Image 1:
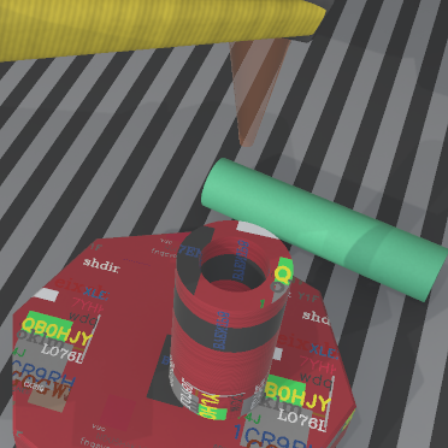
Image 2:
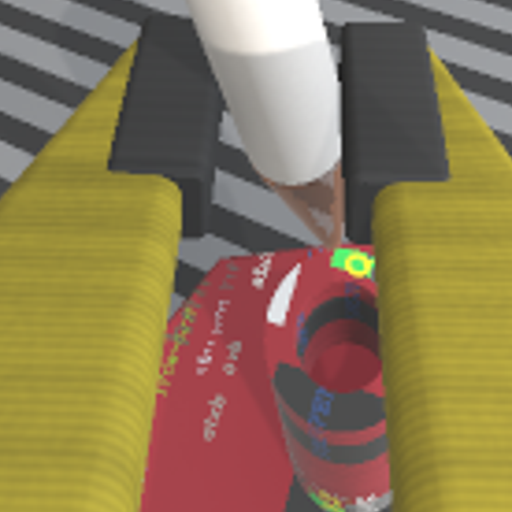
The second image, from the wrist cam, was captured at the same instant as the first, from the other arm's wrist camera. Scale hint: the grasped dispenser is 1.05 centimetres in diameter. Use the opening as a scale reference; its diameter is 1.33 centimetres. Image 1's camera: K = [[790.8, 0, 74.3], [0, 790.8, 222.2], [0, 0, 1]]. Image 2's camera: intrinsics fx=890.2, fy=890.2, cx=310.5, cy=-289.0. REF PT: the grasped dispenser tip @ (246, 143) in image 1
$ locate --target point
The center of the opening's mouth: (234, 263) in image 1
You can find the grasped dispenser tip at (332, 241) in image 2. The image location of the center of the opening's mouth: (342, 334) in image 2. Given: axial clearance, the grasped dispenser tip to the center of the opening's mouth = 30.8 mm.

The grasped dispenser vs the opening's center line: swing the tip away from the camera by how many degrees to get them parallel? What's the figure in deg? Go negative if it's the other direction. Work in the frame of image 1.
+5.9

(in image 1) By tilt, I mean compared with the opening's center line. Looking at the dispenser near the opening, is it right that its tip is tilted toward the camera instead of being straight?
Yes

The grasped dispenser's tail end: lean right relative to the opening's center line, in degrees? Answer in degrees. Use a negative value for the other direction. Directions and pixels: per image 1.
-0.9
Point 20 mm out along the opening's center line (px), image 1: (245, 190)
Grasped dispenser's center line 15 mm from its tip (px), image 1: (256, 60)
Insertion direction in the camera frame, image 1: [0.06, 0.66, 0.75]
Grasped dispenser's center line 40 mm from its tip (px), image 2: (266, 41)
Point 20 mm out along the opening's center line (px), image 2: (336, 272)
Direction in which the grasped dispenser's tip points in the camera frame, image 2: [0.16, 0.80, 0.58]
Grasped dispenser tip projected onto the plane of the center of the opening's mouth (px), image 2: (342, 342)
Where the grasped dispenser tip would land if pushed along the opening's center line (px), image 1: (229, 263)
